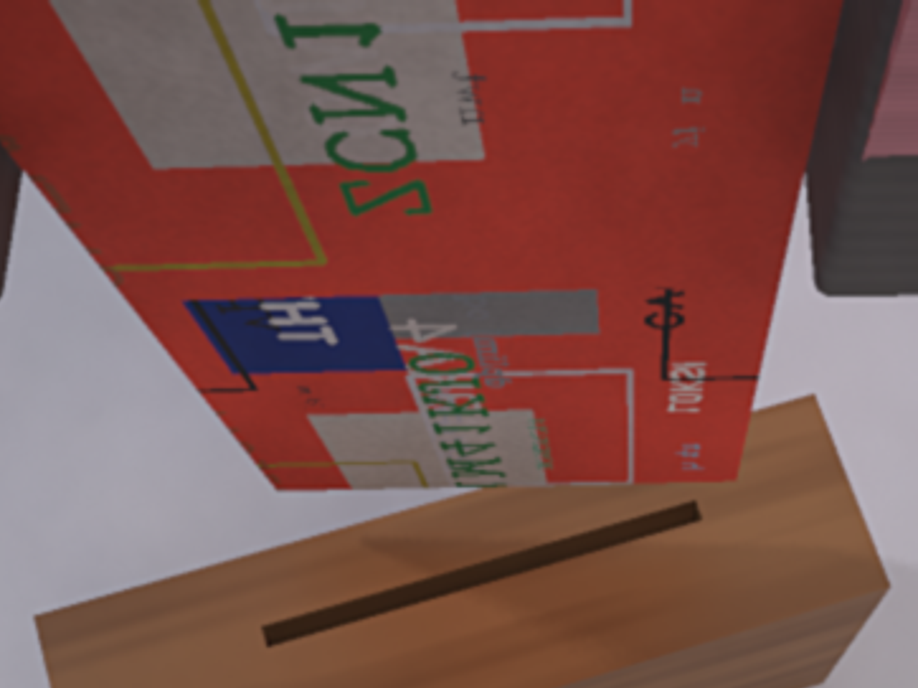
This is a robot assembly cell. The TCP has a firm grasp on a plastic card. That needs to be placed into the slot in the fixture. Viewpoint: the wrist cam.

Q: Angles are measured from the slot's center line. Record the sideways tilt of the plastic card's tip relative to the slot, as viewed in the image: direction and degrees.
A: Right, 4°
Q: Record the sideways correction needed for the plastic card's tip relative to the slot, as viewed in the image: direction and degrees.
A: Left, 4°
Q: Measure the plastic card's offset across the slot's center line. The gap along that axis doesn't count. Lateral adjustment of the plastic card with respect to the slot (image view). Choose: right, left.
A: Left
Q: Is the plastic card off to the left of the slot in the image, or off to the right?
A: It's off to the right.
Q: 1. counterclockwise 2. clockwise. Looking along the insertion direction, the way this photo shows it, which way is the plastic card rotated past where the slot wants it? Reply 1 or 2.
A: 2
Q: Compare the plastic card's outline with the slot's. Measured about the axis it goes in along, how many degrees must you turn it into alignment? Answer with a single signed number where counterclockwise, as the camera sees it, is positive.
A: +17 degrees
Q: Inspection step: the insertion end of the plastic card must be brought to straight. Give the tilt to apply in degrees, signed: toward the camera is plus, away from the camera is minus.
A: 4°
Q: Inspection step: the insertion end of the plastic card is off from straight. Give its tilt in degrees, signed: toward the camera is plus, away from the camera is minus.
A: -4°
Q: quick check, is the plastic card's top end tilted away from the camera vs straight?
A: no
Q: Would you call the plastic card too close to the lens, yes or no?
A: No
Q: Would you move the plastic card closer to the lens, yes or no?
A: Yes
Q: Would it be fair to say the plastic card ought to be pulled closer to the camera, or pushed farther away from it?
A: pulled
